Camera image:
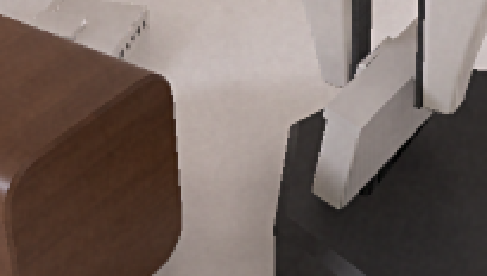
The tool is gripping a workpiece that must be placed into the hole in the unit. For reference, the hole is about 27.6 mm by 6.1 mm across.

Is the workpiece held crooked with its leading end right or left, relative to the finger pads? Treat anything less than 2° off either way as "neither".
left
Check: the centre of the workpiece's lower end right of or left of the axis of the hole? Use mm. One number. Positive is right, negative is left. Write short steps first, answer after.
Leading end at (374, 150), hole at (387, 144)
Gap along the axis ≈ 2.3 mm
Pushed straight in, it lands at (373, 162)
Its miss has a component of 13.1 px left
Scale that way ≈ 6.46 px/mm
Offset = 13.1 / 6.46 = 2.0 mm
So: -2.0
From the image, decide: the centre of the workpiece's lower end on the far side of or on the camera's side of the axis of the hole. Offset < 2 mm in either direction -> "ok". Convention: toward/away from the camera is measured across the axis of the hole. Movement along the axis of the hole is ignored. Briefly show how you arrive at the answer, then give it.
Leading end at (374, 150), hole at (387, 144)
Gap along the axis ≈ 2.3 mm
Pushed straight in, it lands at (373, 162)
Its miss has a component of 18.5 px towards the camera
Scale that way ≈ 3.72 px/mm
Offset = 18.5 / 3.72 = 5.0 mm
So: camera's side
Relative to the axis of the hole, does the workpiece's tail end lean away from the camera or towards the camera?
towards
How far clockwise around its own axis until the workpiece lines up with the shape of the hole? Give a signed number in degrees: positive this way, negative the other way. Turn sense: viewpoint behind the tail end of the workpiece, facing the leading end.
-7
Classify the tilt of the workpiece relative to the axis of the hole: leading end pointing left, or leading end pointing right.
left
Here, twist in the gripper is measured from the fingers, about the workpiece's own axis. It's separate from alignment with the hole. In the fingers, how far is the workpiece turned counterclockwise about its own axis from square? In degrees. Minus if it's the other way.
-9
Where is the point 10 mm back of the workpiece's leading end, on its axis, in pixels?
(385, 107)
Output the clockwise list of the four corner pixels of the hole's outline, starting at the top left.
(404, 97), (439, 106), (368, 197), (331, 186)
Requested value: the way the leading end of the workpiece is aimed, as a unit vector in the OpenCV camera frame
[-0.07, 0.69, 0.72]
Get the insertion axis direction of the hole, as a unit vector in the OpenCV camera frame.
[0.06, 0.85, 0.52]
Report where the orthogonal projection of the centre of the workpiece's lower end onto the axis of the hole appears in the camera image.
(387, 132)
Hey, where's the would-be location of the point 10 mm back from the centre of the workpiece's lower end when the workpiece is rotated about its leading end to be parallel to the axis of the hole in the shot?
(375, 96)
